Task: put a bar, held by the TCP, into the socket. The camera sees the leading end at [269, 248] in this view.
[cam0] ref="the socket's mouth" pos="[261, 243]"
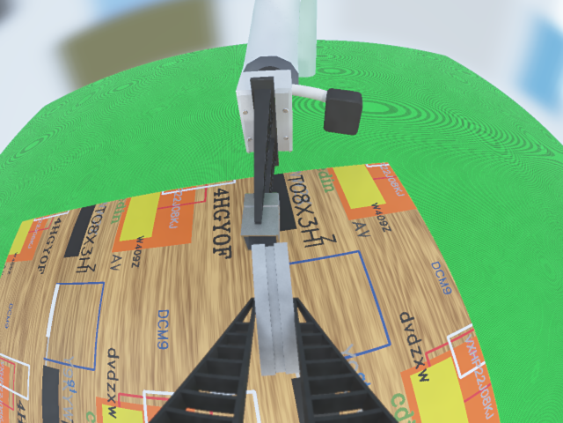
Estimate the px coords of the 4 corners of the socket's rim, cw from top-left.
[243, 236], [276, 236], [277, 249], [248, 249]
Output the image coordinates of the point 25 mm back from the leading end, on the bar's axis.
[272, 289]
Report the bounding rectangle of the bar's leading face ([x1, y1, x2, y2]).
[251, 242, 286, 253]
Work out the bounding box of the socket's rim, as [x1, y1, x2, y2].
[243, 236, 277, 249]
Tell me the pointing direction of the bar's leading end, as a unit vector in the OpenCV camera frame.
[-0.09, -0.91, 0.41]
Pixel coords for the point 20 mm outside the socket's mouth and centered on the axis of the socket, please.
[260, 272]
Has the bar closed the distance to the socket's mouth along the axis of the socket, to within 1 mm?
No
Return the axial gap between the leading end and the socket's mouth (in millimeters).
9.4
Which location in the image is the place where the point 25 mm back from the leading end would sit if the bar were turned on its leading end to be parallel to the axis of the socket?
[268, 288]
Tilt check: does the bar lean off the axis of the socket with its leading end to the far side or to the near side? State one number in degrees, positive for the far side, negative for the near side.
-8.1
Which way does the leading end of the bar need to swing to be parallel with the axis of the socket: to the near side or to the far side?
Far side
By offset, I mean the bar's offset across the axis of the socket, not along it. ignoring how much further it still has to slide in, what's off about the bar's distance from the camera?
it's too close
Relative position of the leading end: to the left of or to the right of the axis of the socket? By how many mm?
5.4 mm right
